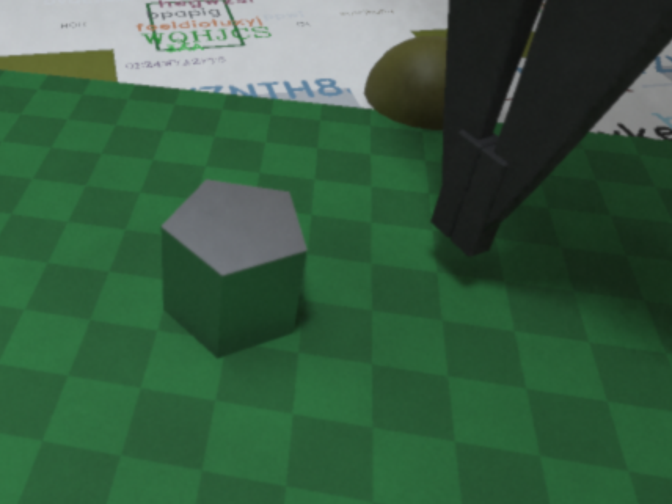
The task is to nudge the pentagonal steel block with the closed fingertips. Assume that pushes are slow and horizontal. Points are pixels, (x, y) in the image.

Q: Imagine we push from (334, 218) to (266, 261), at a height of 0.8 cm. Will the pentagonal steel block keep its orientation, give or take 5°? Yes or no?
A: Yes
